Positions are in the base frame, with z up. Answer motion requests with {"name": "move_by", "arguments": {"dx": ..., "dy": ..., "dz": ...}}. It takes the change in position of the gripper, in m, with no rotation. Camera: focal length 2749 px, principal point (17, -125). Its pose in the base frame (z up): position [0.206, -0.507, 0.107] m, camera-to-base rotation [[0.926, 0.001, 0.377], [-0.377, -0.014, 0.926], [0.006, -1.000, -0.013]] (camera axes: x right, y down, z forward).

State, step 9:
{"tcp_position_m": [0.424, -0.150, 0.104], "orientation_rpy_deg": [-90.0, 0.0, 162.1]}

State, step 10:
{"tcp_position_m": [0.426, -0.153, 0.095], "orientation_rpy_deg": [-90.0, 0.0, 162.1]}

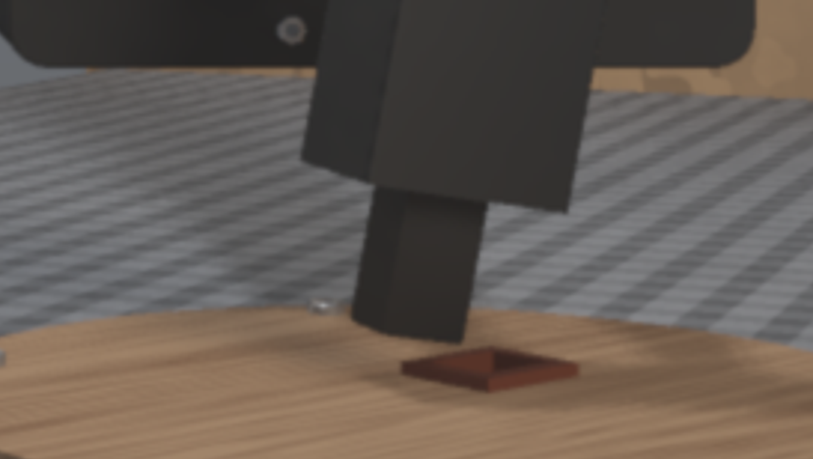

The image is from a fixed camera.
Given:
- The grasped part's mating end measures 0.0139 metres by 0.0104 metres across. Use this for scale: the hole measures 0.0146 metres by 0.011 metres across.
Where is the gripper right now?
[0.426, -0.153, 0.095]
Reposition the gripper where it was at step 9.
{"name": "move_by", "arguments": {"dx": -0.002, "dy": 0.003, "dz": 0.009}}
